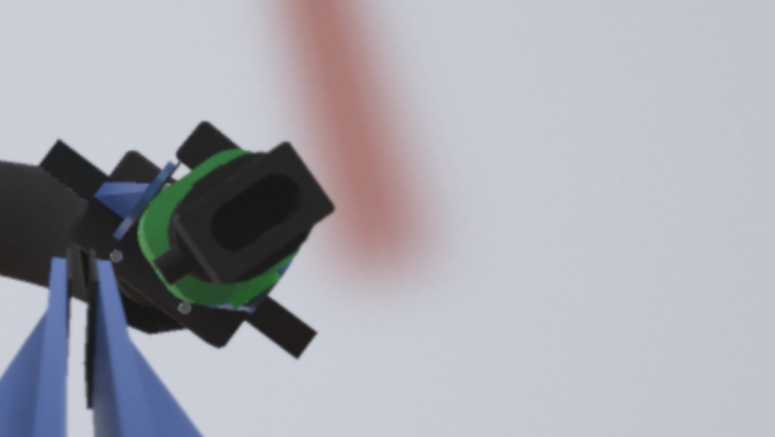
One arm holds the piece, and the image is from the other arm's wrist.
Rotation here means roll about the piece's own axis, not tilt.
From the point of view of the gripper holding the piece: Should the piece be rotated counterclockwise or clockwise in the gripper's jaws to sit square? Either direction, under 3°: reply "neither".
clockwise
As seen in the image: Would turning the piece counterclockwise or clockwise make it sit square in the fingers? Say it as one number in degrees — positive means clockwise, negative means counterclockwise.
-18
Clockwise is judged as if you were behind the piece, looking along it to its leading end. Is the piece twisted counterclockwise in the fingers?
yes
